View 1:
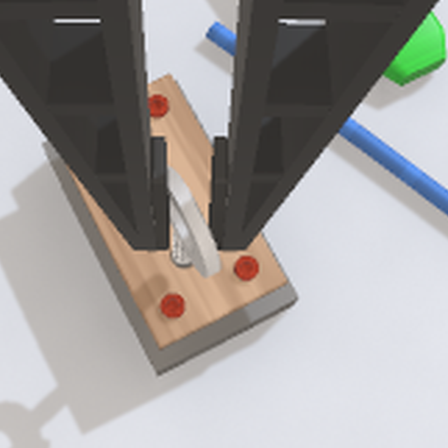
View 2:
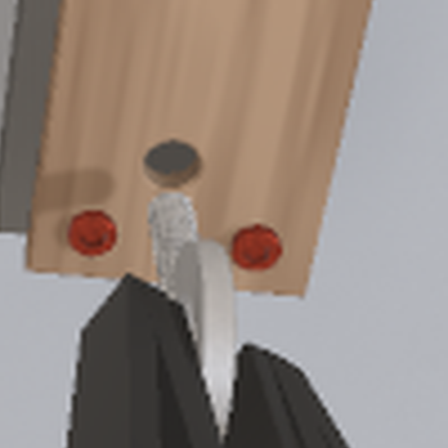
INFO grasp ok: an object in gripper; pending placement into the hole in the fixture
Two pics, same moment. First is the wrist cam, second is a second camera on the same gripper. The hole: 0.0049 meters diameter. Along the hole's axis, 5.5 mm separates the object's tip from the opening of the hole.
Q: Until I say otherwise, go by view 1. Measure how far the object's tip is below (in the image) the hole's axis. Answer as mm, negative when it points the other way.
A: +1.1
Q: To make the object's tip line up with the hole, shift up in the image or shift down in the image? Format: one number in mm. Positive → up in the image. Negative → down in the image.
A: +1.1
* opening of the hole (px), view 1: (183, 254)
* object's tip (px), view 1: (184, 253)
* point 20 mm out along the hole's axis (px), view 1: (183, 224)
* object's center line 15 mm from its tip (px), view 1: (185, 230)
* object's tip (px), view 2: (169, 209)
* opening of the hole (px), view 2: (171, 166)
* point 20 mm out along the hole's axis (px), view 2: (193, 298)
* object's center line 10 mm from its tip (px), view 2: (182, 277)
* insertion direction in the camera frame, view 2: [0.11, -0.50, 0.86]
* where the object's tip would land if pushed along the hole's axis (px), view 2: (164, 175)
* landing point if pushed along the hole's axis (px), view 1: (184, 260)
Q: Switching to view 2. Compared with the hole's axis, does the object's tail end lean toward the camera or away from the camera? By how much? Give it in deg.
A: away, 1°
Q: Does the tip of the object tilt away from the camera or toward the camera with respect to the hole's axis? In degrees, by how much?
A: toward, 1°
